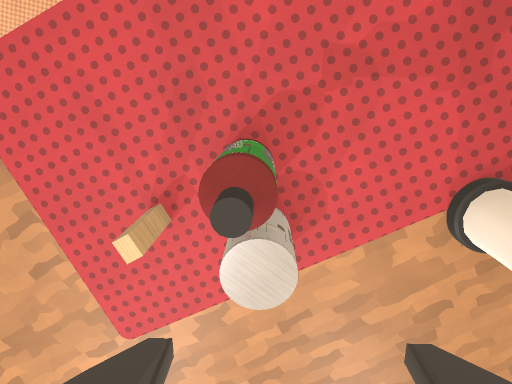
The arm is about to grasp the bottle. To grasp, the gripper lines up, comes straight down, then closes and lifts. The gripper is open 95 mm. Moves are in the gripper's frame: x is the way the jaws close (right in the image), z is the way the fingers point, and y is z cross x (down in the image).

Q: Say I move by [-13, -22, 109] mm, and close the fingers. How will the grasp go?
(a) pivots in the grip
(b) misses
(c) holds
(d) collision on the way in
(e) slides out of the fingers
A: c

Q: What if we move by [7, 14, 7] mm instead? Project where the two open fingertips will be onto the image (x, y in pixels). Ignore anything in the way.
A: [195, 362] and [411, 367]

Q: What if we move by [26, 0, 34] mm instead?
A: [242, 301] and [430, 304]

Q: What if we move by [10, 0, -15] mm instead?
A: [190, 376] and [451, 383]

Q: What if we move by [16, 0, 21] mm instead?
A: [219, 316] and [422, 320]
